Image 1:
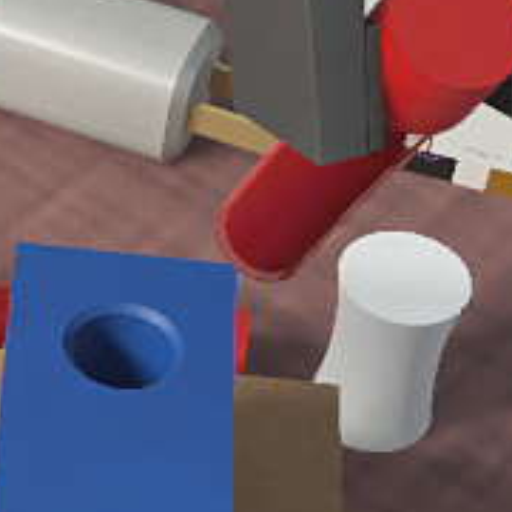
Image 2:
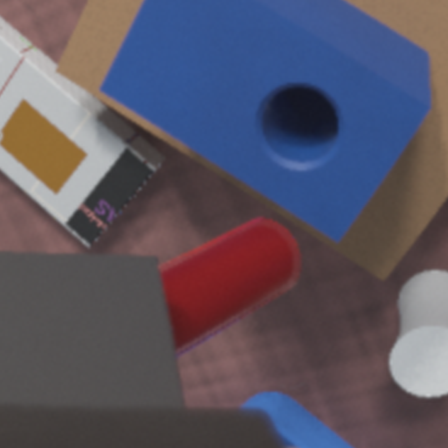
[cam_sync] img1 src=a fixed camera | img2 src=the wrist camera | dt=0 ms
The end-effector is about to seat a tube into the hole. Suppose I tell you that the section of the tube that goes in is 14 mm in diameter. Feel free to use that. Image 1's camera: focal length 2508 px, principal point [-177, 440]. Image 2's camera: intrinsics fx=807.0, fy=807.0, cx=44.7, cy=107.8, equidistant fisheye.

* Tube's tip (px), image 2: [271, 253]
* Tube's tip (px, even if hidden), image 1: [262, 237]
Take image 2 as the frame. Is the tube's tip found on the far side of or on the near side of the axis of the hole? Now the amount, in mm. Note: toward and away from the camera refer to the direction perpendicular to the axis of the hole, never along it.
Far side, 18 mm
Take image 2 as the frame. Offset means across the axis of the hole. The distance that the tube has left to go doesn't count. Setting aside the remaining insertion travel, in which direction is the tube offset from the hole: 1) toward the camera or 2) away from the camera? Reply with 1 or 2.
2
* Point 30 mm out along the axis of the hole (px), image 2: [269, 185]
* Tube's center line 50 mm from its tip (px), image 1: [405, 78]
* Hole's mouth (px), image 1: [123, 345]
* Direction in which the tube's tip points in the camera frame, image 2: [0.78, -0.21, 0.59]
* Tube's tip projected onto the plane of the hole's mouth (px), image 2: [287, 217]
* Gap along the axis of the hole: 16 mm
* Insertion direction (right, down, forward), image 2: [0.44, -0.28, 0.86]
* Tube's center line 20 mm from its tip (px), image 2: [197, 295]
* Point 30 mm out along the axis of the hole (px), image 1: [149, 187]
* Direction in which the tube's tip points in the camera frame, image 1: [-0.18, 0.30, 0.94]
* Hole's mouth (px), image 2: [299, 126]
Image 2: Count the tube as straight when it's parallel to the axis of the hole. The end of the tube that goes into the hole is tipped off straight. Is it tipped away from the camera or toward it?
toward
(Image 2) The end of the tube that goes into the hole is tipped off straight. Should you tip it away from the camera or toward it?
away
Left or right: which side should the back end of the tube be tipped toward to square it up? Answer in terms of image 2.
Right
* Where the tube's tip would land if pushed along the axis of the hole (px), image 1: [244, 319]
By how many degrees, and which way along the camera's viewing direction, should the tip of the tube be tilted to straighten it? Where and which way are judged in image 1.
21° toward the camera
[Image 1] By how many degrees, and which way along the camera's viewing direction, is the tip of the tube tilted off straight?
21° away from the camera
